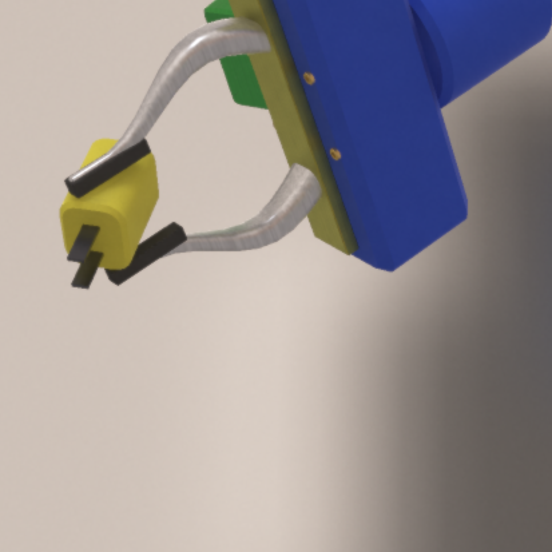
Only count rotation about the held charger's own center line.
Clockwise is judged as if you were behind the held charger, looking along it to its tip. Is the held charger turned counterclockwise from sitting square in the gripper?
Yes
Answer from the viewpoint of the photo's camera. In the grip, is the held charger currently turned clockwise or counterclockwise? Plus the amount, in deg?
Clockwise, 17°
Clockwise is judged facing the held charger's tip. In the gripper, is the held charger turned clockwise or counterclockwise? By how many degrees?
Clockwise, 17°
